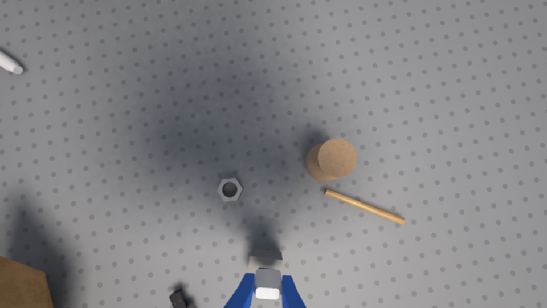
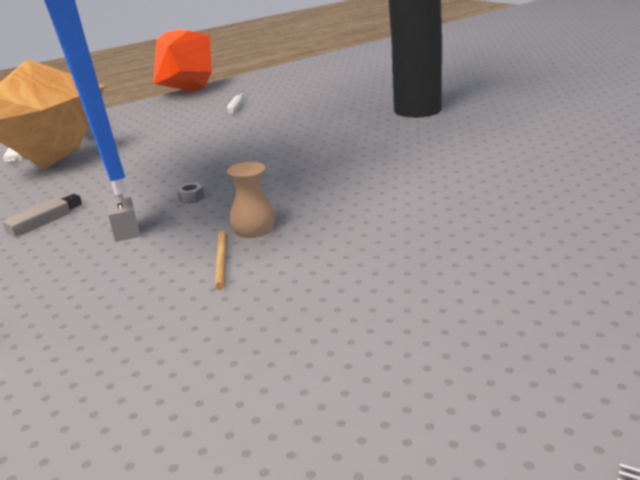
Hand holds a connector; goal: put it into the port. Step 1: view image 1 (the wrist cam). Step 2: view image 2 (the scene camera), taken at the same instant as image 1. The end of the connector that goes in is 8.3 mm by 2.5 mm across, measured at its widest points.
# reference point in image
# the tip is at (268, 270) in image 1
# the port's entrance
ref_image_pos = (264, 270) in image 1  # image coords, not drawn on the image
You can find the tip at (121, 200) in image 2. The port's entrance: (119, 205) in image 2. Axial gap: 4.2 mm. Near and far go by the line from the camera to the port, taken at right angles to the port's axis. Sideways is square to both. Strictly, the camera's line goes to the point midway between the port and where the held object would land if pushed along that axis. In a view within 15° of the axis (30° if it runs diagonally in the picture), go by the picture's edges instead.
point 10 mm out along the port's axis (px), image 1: (264, 276)
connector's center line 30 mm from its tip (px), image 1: (267, 291)
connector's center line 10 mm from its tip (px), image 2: (118, 185)
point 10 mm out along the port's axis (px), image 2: (116, 191)
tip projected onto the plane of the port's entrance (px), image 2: (123, 206)
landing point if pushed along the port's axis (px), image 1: (268, 268)
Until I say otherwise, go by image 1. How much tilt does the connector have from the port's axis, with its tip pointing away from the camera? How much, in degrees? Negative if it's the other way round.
0.2
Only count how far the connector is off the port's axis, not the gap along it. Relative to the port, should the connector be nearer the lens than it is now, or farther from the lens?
Farther
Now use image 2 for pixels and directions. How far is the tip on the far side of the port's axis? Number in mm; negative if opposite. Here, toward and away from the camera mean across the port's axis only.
-2.2
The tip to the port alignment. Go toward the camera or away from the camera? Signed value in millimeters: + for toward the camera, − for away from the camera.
-2.2
